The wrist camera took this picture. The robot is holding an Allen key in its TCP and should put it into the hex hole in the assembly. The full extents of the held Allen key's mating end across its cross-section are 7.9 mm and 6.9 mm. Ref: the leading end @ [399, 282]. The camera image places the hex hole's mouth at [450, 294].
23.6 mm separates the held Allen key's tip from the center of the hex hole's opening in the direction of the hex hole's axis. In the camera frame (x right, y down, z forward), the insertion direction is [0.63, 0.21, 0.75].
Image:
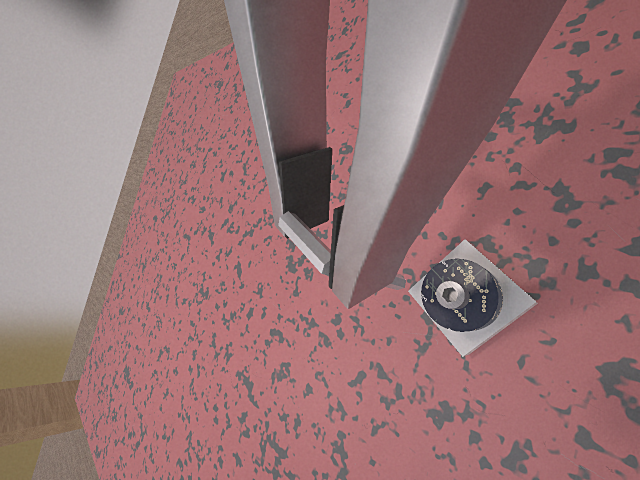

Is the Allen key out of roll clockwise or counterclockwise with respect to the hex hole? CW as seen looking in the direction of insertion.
Counterclockwise

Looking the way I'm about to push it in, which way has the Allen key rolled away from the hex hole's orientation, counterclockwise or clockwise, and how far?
Counterclockwise, 8°.

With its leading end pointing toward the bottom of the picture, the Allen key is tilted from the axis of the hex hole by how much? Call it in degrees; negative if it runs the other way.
2

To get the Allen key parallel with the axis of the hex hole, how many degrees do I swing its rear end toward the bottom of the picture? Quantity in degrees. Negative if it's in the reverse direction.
2

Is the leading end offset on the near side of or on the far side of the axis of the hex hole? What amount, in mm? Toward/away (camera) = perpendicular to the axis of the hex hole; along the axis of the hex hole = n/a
19.0 mm to the far side

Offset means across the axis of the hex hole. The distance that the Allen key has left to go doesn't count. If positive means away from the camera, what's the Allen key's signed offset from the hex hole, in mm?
+19.0 mm

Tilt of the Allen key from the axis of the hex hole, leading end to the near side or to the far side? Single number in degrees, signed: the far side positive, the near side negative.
4

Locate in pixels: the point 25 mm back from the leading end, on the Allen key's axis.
[380, 276]

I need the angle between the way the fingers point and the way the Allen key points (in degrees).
46

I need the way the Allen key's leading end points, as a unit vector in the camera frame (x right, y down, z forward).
[0.57, 0.23, 0.79]

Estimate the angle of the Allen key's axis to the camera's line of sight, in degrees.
21

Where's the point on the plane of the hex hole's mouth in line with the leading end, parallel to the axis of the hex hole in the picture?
[416, 286]
